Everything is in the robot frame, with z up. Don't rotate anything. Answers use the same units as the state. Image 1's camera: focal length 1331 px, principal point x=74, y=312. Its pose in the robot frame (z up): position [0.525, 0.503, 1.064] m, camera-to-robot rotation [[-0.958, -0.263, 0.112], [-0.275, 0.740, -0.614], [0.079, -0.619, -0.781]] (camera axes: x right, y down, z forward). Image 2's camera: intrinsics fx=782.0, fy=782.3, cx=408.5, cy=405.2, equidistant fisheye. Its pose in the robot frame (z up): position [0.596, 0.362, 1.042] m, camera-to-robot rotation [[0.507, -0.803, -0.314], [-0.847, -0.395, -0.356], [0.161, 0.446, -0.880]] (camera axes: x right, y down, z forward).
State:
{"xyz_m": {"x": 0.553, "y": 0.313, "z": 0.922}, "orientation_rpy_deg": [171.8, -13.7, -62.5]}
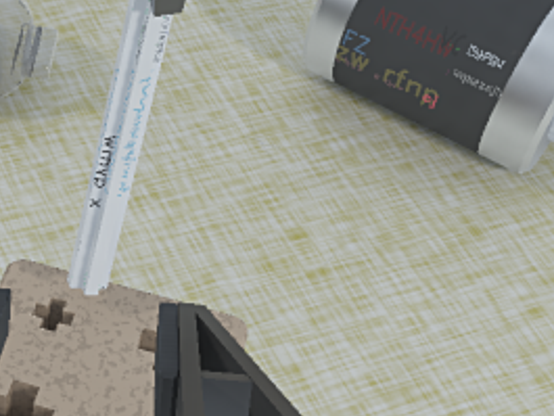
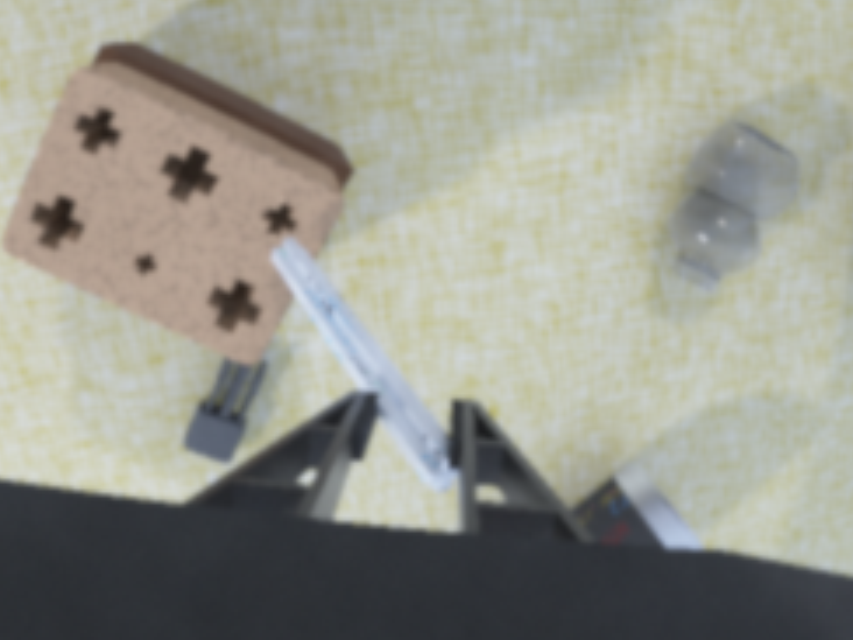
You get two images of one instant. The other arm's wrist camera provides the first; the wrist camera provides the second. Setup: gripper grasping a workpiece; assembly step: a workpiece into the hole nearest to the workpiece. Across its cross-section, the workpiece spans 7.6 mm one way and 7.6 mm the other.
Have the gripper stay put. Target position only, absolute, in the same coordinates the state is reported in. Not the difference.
{"x": 0.553, "y": 0.313, "z": 0.922}
